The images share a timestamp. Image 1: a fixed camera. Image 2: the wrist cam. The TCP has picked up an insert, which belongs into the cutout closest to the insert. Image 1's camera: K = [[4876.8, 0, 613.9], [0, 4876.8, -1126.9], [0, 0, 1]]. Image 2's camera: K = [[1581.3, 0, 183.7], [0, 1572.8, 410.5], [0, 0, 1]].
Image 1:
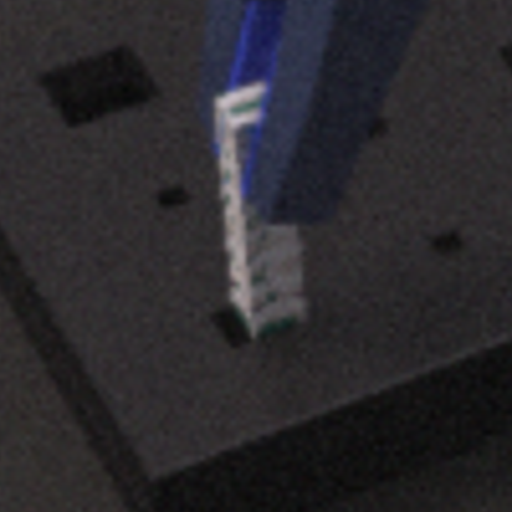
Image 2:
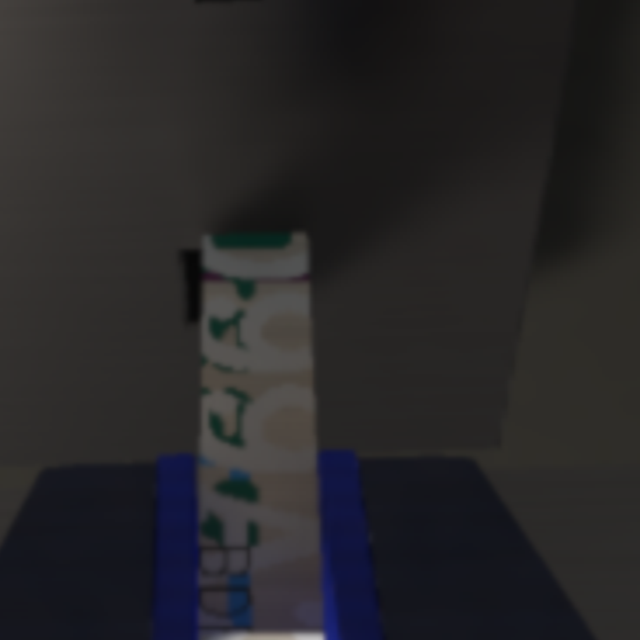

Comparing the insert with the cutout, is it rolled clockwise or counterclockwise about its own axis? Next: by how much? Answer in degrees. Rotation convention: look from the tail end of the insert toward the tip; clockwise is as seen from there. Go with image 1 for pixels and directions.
clockwise, 1 degree
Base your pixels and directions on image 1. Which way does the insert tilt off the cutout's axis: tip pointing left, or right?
left
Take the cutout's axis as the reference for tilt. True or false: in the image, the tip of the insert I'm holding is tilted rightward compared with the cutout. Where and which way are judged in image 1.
False
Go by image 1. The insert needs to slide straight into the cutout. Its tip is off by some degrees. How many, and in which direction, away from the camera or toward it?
2 degrees, toward the camera.
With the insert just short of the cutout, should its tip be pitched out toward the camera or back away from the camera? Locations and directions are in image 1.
Back away from the camera
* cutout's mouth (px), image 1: (250, 317)
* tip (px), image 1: (270, 313)
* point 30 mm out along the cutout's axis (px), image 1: (223, 126)
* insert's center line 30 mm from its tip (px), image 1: (250, 115)
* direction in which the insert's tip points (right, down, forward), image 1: [0.05, 0.93, 0.36]
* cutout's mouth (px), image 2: (241, 288)
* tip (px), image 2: (255, 269)
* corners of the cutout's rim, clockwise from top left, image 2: (182, 253), (297, 248), (297, 322), (188, 326)
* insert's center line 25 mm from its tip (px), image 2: (259, 567)
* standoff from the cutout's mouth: 0.4 mm
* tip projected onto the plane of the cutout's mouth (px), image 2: (254, 265)
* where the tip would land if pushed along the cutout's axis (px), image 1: (270, 315)
